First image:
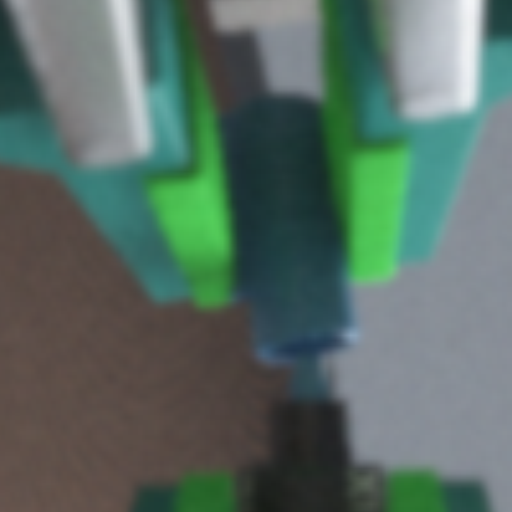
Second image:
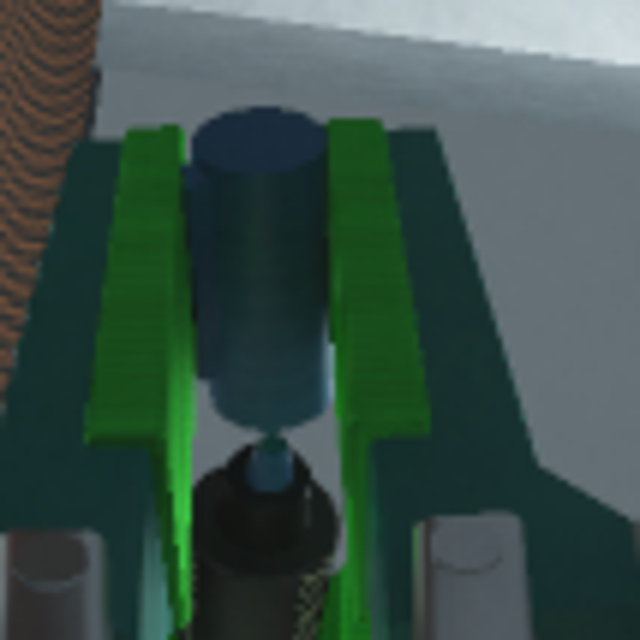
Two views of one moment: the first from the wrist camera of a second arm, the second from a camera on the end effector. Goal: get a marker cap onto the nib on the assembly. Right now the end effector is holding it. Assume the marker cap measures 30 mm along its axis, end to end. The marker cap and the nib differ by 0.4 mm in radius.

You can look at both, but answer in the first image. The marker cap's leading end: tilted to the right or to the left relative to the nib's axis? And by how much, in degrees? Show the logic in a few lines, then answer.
Leading end at (307, 348)
20 mm back along its center line: (283, 186)
If it were straight, that would be at (305, 178)
The difference has a component of 22.2 px to the left
At about 8.49 px/mm, that's 22.2 / 8.49 = 2.6 mm
Its back end leans asin(2.6 / 20) = 7° that way, so its leading end points to the right
Answer: right, 7°
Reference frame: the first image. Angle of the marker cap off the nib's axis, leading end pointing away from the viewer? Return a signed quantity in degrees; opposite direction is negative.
-9
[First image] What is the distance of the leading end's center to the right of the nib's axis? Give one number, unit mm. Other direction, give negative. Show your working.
Leading end at (307, 348), nib at (308, 357)
Gap along the axis ≈ 1.3 mm
Pushed straight on, it lands at (307, 359)
Its miss has a component of 0.8 px to the left
Scale that way ≈ 8.8 px/mm
Offset = 0.8 / 8.8 = 0.1 mm
Answer: -0.1
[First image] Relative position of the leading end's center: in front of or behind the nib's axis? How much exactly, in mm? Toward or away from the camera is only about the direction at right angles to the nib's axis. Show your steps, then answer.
The first image: leading end at (307, 348), nib at (308, 357)
The second image: leading end at (271, 394), nib at (272, 444)
Let g be the gap along the axis, d the offset away from the first image's camera, and s the offset to the right in the first image
s ≈ -0.1 mm
In the first image it looks 1.1 mm out along the axis: 1.0 g - 0.05 d = 1.1
In the second image it looks 4.9 mm out along the axis: 0.65 g + 0.75 d + 0.11 s = 4.9
Solving: g = 1.4 mm, d = 5.4 mm
Answer: behind, 5.4 mm
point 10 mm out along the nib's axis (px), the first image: (307, 268)
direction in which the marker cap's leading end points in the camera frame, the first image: [0.16, 0.98, -0.08]
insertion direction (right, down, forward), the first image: [0.02, 1.00, 0.07]
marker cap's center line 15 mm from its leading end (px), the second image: (265, 272)
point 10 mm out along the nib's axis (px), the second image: (283, 376)
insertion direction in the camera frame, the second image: [-0.14, 0.77, 0.62]
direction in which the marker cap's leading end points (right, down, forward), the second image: [0.01, 0.86, 0.50]
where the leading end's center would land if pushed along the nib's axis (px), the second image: (270, 403)
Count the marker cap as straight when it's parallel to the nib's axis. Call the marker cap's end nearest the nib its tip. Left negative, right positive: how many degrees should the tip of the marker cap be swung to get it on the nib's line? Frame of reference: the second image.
-9°
